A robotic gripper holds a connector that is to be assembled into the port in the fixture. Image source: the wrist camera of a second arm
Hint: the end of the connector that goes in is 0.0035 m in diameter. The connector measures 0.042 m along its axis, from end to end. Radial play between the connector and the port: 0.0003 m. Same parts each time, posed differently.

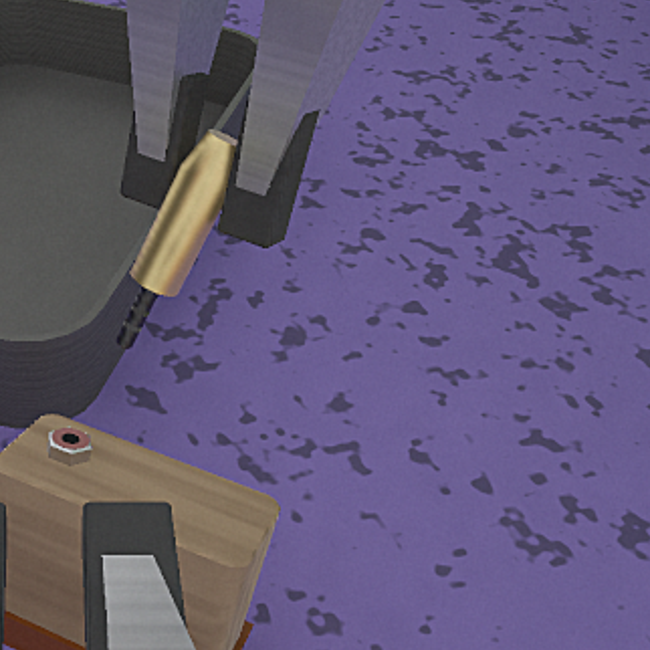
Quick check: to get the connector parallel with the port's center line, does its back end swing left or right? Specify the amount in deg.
left, 15°
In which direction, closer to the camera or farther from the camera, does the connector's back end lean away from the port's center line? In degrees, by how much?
farther, 3°
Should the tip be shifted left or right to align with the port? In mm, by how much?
left, 7.1 mm
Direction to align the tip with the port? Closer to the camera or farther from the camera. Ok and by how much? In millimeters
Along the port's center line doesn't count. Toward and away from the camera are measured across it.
farther, 5.9 mm

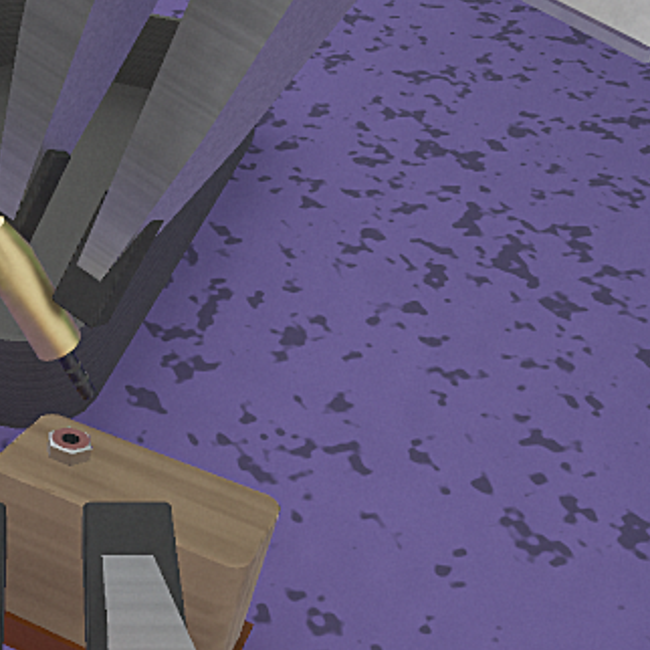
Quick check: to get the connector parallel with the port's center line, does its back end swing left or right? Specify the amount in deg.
right, 33°
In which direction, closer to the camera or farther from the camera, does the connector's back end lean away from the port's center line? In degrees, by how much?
closer, 10°
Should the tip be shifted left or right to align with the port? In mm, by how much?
left, 2.4 mm

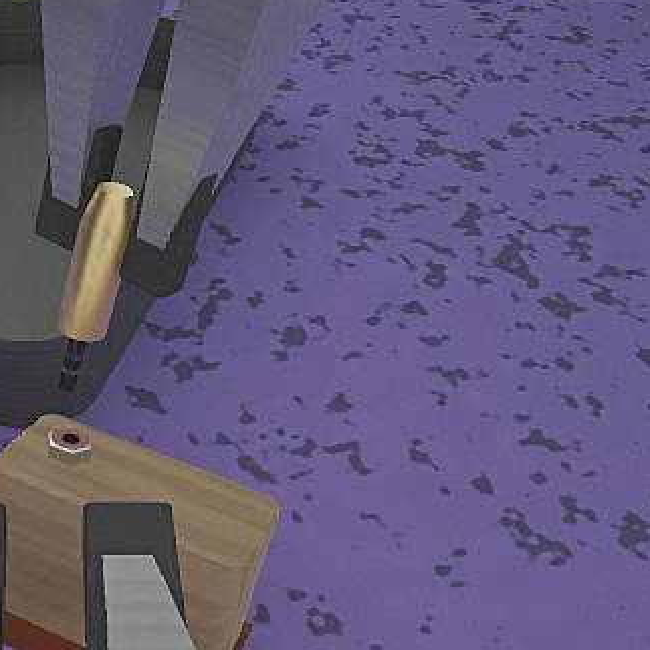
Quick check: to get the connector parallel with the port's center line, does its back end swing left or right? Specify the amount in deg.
left, 4°
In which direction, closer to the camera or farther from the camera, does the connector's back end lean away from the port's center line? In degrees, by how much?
closer, 2°
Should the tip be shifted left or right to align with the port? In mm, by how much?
right, 2.6 mm
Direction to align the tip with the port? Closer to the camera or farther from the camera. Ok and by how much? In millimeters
farther, 4.5 mm

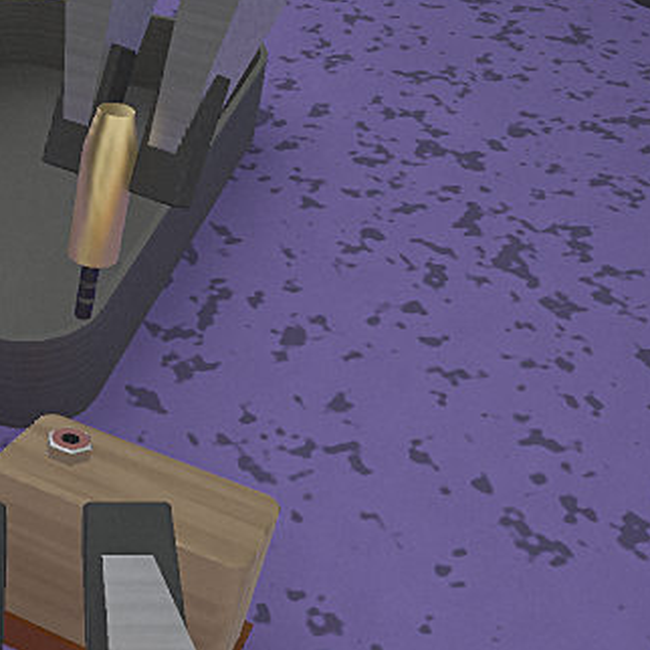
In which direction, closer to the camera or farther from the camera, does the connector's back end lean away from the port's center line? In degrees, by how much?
closer, 6°
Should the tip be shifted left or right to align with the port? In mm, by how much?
right, 1.6 mm
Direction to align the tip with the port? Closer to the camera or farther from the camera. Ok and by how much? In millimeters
closer, 4.0 mm

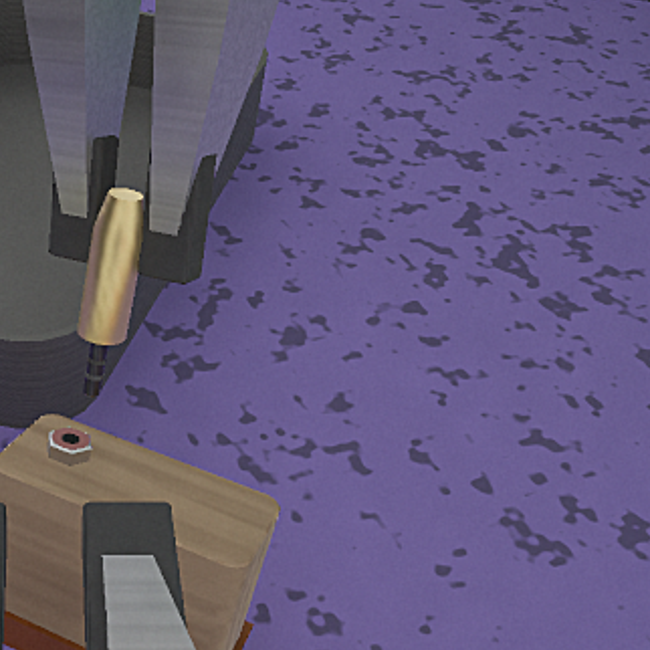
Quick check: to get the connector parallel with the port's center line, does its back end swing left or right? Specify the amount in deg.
0°
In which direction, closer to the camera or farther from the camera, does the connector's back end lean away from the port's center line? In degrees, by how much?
0°
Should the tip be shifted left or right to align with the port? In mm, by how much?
left, 2.7 mm
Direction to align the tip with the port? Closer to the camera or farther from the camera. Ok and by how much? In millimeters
farther, 0.2 mm

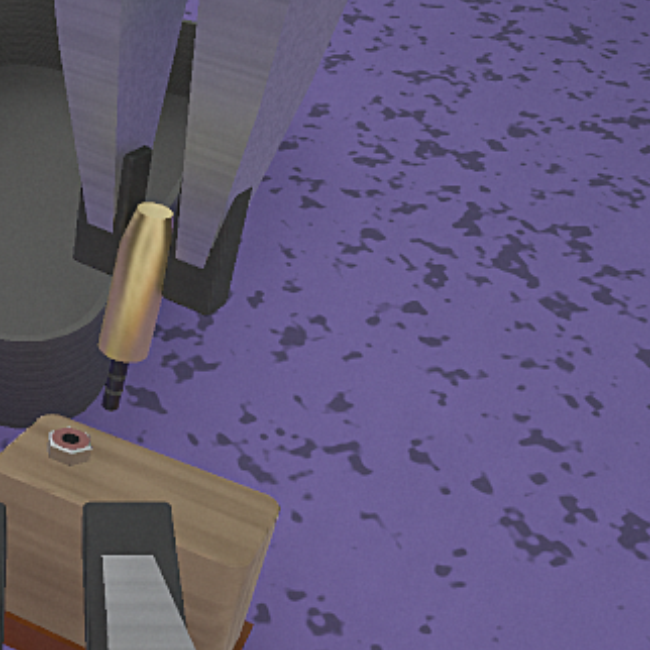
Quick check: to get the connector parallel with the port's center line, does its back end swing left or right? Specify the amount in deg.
left, 2°
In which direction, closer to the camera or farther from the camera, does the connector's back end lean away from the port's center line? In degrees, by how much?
closer, 3°
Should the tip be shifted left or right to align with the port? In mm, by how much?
left, 6.8 mm
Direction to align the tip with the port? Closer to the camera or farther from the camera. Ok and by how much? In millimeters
farther, 5.6 mm

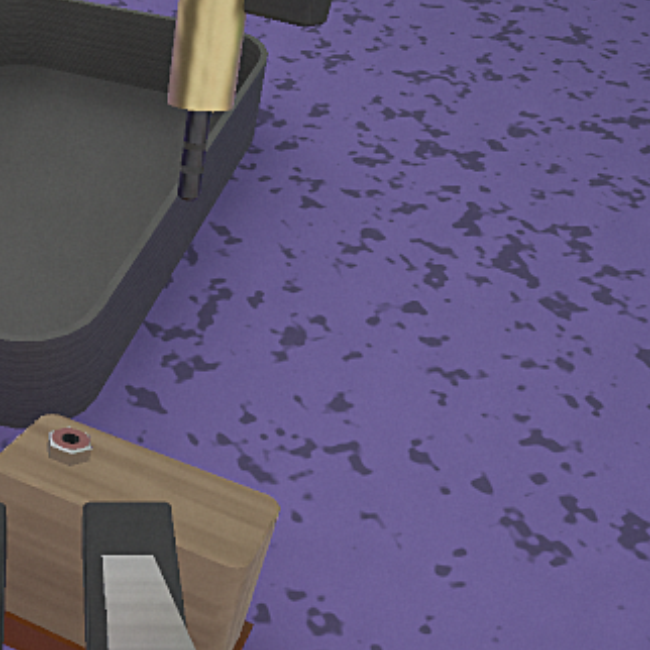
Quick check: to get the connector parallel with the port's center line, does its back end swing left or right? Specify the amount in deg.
right, 4°
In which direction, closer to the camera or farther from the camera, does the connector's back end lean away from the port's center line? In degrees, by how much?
farther, 3°
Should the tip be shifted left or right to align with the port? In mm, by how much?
left, 12.8 mm
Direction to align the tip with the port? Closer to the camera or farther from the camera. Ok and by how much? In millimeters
farther, 24.0 mm

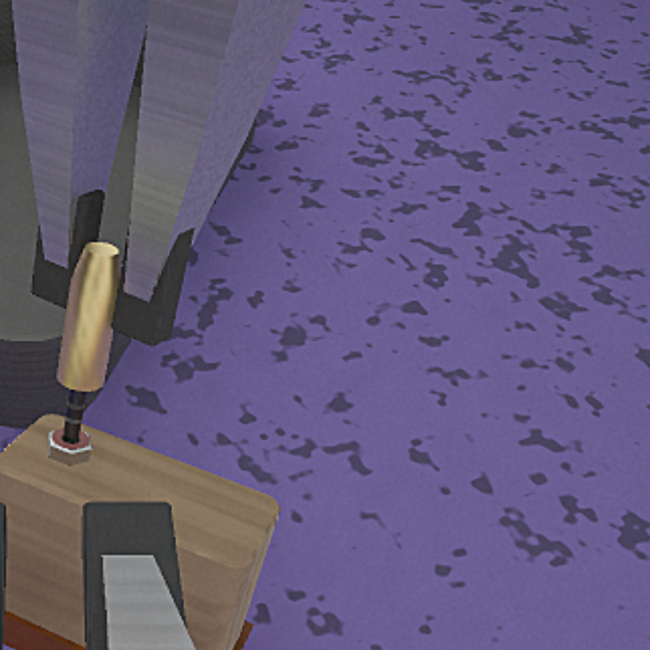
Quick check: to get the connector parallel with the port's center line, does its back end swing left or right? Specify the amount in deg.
0°
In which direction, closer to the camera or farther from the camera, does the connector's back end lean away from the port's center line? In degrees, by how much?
0°
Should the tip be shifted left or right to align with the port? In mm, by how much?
0.0 mm
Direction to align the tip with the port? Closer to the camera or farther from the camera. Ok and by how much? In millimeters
0.0 mm
